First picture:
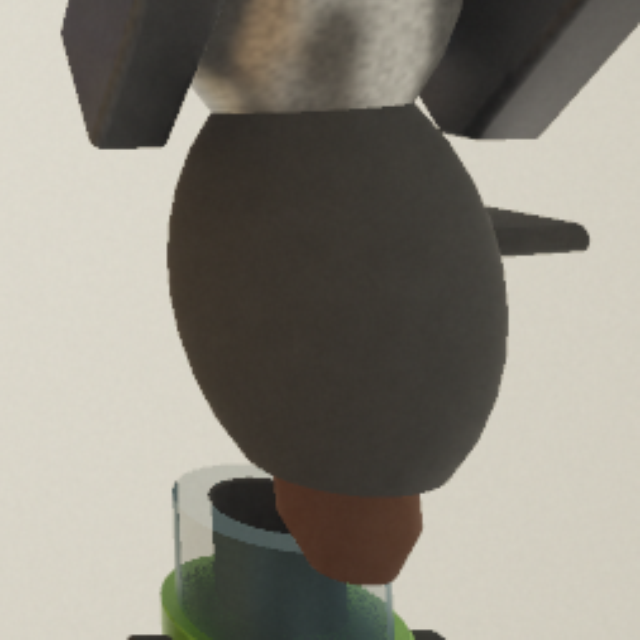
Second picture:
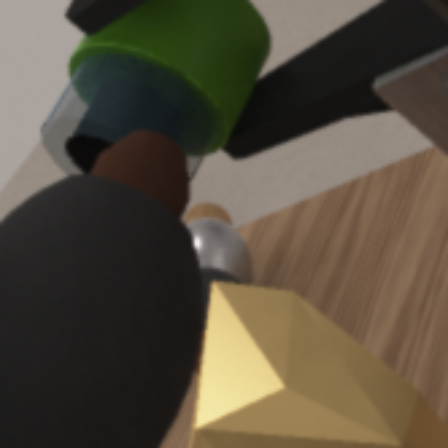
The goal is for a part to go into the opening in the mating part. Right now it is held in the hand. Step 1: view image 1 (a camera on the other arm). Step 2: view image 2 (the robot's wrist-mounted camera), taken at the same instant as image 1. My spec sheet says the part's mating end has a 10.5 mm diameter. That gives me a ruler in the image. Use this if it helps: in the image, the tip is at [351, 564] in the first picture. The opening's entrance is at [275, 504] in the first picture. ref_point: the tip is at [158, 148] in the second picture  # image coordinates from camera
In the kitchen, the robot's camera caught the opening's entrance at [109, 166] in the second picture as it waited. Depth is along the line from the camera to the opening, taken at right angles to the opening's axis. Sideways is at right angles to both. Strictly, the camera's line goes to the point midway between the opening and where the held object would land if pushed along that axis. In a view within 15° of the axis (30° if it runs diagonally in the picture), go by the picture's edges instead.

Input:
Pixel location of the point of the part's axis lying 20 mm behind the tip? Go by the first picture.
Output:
[328, 317]

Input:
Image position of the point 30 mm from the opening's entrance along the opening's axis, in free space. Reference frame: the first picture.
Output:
[259, 184]

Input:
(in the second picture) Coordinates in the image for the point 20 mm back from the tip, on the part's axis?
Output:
[80, 312]

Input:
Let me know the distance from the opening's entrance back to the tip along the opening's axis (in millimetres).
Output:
0

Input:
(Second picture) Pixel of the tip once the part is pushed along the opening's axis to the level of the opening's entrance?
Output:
[159, 146]

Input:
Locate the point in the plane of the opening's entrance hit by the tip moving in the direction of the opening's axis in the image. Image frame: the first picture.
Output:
[352, 567]

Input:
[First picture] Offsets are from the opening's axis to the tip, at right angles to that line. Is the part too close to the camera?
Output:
Yes.

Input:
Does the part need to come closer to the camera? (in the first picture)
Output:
No.

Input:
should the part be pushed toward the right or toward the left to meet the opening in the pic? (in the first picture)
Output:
toward the left

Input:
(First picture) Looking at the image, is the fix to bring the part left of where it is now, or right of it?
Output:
The fix is to bring it left.

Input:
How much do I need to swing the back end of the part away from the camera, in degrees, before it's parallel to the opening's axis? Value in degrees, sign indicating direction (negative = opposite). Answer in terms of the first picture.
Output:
+1.4

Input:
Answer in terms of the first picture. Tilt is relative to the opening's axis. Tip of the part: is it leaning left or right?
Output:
Right.

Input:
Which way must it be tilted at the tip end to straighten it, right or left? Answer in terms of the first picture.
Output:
left
